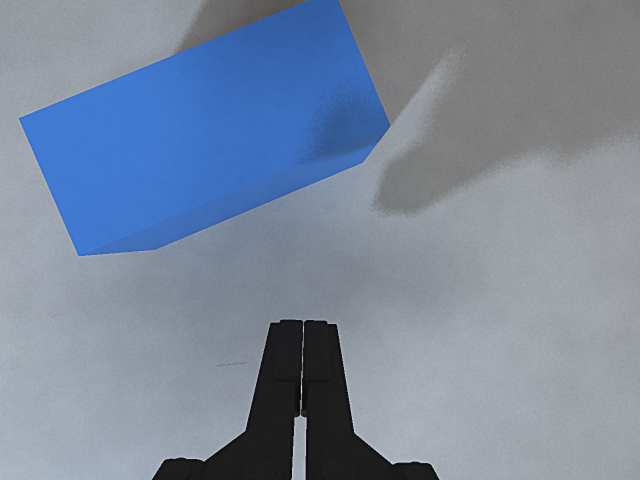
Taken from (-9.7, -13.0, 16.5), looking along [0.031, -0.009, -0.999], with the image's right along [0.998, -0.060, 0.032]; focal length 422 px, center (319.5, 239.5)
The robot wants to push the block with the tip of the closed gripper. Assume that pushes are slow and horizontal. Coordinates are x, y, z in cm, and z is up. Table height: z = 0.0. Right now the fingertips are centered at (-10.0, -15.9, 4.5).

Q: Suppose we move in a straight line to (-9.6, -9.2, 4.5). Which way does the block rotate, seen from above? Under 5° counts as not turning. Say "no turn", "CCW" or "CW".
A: CCW

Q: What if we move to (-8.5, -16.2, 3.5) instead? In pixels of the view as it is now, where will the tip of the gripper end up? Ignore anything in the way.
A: (351, 338)

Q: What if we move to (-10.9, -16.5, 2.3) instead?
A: (277, 342)

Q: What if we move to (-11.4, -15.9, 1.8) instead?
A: (262, 322)
